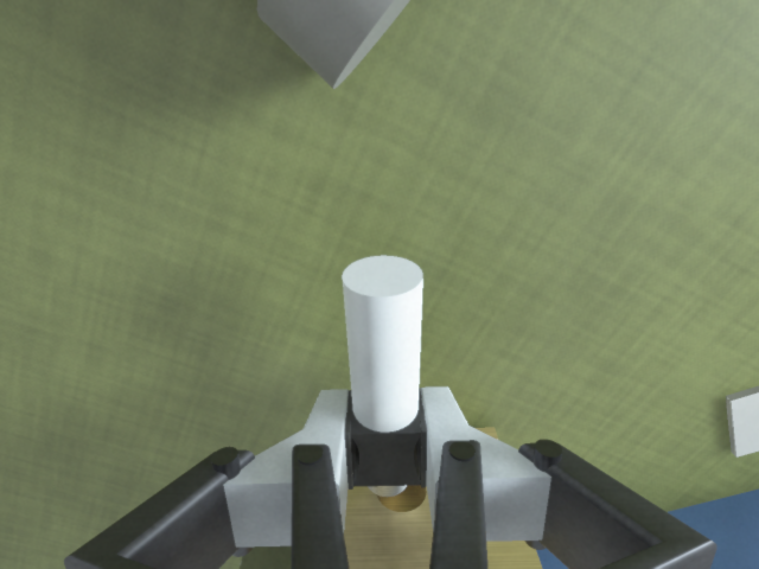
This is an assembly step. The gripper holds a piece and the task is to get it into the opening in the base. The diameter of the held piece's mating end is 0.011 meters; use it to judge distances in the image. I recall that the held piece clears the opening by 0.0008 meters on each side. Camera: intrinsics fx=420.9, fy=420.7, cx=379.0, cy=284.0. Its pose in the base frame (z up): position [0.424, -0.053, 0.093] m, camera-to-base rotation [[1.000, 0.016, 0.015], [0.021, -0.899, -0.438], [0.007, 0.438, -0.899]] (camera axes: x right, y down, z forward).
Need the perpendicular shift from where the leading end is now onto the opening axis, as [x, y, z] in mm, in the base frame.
[3.4, 0.2, 1.0]
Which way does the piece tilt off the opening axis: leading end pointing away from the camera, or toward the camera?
Away
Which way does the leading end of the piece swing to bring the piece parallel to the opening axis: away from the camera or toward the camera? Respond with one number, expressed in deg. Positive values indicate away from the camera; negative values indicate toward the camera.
-6
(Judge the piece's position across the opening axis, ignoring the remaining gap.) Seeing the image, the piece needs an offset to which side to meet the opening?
The right
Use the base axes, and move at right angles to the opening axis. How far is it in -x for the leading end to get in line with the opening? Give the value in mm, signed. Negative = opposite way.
-3.4
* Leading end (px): (387, 476)
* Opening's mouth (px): (401, 488)
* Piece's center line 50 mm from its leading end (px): (383, 311)
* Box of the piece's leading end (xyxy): [365, 458, 408, 496]
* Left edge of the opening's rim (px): (375, 488)
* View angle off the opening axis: 38 deg
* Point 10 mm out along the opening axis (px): (401, 460)
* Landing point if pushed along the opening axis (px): (387, 485)
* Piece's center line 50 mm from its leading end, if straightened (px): (382, 297)
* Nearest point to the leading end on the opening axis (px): (401, 479)
